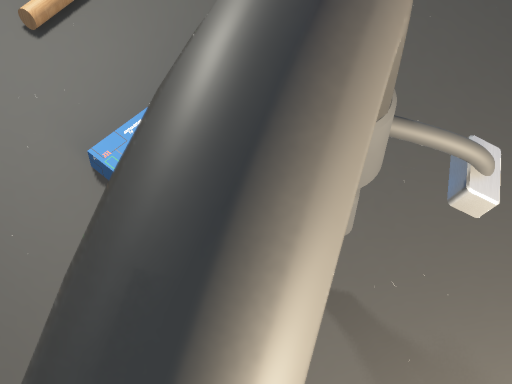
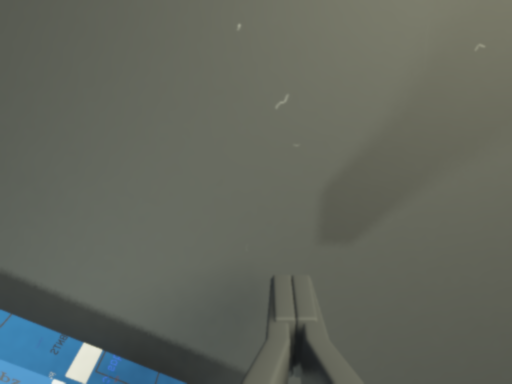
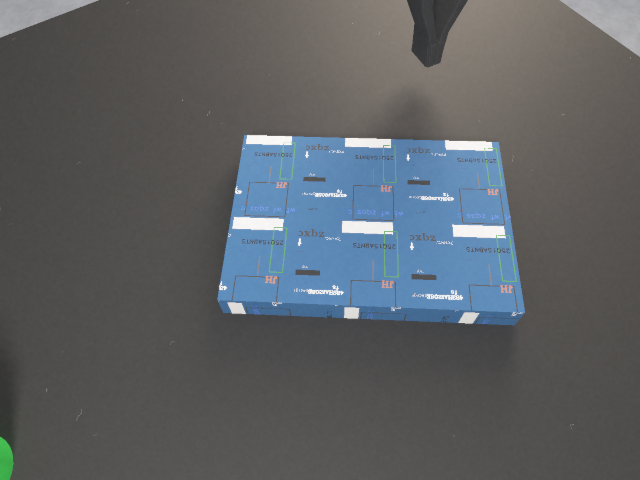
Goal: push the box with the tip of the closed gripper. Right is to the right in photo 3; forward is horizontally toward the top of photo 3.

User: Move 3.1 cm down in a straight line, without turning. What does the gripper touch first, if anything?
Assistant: The table
